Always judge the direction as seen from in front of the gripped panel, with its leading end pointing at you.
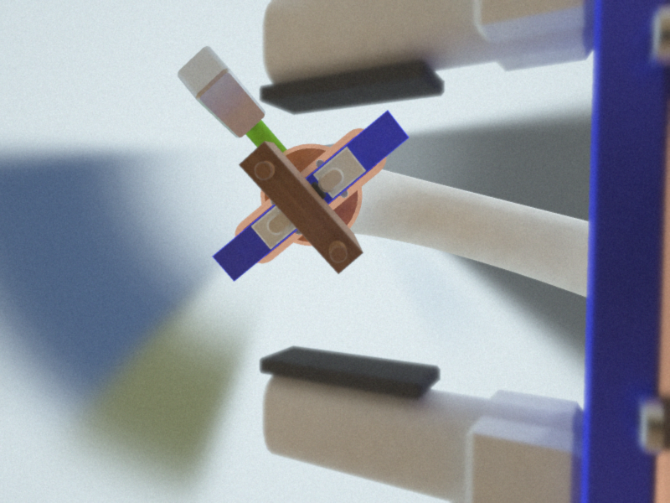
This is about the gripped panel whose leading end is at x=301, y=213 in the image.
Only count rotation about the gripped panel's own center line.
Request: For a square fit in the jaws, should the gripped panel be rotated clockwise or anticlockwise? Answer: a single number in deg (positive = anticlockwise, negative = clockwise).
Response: -2

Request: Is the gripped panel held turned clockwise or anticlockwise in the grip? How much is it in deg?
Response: Anticlockwise, 2°
